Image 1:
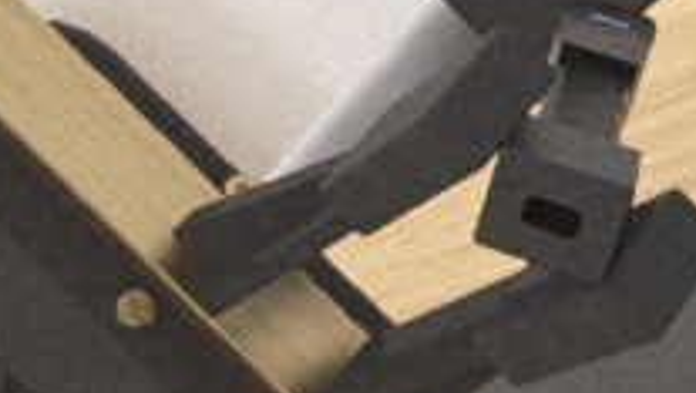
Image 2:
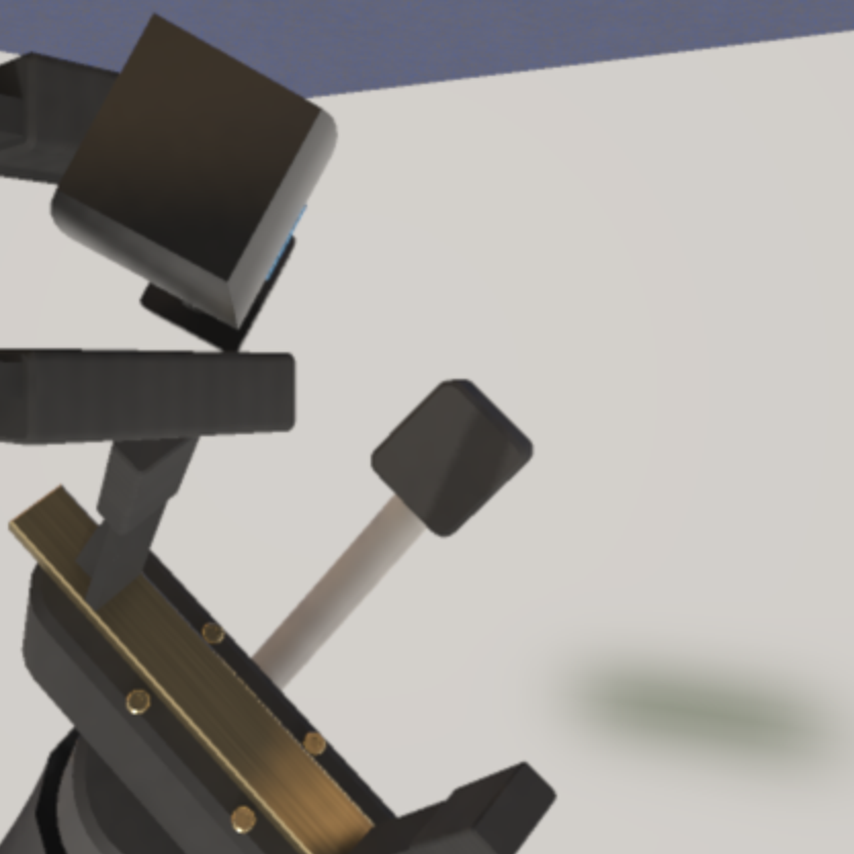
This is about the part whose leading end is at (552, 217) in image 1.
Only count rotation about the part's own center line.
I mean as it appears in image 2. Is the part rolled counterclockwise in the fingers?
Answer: No
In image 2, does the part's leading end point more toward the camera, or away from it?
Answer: Away
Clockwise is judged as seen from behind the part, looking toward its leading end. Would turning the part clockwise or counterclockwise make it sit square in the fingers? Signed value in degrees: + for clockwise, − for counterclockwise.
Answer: -28
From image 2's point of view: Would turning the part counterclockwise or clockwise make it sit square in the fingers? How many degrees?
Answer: 28 deg counterclockwise
